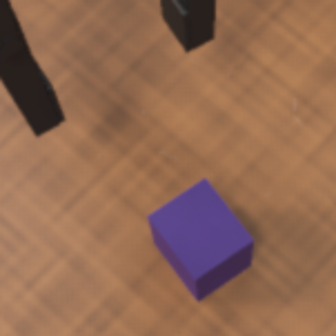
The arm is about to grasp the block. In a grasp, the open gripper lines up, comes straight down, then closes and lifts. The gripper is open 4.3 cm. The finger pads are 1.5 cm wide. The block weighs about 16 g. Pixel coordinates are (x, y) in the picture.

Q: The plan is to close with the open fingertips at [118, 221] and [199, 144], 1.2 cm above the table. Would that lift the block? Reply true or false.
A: false
